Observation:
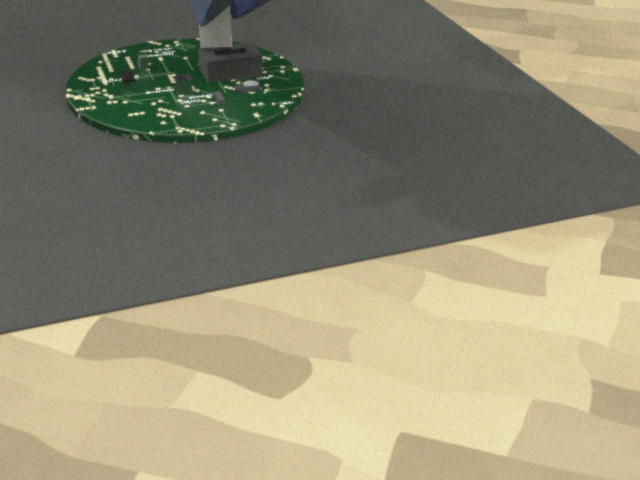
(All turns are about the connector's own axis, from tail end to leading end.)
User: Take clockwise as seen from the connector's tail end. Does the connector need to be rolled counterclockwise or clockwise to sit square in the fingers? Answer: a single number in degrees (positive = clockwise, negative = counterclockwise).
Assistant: -28.9
